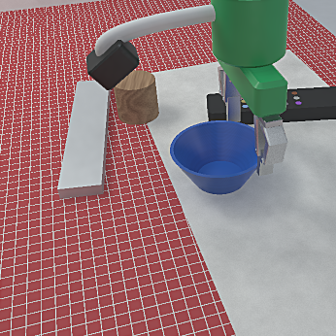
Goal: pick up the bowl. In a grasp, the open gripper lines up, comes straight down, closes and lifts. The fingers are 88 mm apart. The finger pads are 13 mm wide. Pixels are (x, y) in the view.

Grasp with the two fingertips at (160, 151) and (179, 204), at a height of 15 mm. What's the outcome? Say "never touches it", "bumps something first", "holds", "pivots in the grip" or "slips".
slips
